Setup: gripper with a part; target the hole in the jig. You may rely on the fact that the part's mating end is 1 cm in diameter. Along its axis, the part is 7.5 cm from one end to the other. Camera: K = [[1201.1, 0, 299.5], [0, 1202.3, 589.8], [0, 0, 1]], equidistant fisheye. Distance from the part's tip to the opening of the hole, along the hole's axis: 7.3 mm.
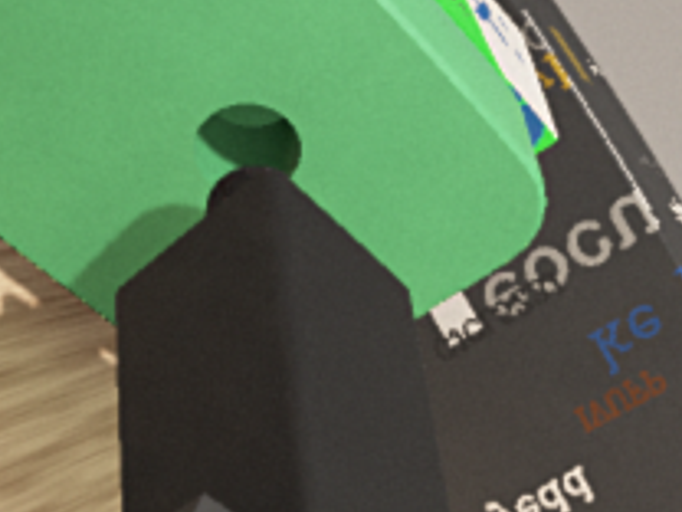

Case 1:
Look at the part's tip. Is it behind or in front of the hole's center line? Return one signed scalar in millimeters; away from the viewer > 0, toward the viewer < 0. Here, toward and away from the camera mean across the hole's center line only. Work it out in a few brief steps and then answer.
Tip at (254,203), hole at (247,150)
Gap along the axis ≈ 7.3 mm
Pushed straight in, it lands at (256,166)
Its miss has a component of 15.6 px away from the viewer
Scale that way ≈ 8.0 px/mm
Offset = 15.6 / 8.0 = 2.0 mm
Answer: 2.0
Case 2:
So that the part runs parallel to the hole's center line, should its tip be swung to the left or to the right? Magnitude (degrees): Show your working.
Tip at (254,203)
30 mm back along its center line: (275,403)
If it were straight, that would be at (243,404)
The difference has a component of 31.8 px to the right
At about 12.13 px/mm, that's 31.8 / 12.13 = 2.6 mm
Its tail end leans asin(2.6 / 30) = 5° that way, so its tip points to the left
Answer: right, 5 degrees
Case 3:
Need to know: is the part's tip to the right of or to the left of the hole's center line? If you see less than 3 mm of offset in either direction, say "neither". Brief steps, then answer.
Tip at (254,203), hole at (247,150)
Gap along the axis ≈ 7.3 mm
Pushed straight in, it lands at (256,166)
Its miss has a component of 9.9 px to the right
Scale that way ≈ 9.53 px/mm
Offset = 9.9 / 9.53 = 1.0 mm
Answer: neither
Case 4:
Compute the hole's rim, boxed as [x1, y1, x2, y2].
[193, 103, 301, 195]
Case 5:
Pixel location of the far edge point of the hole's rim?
(244,195)
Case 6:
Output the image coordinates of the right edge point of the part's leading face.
(301,204)
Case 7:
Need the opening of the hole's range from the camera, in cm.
12.8 cm
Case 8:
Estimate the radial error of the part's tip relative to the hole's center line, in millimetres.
2.2 mm
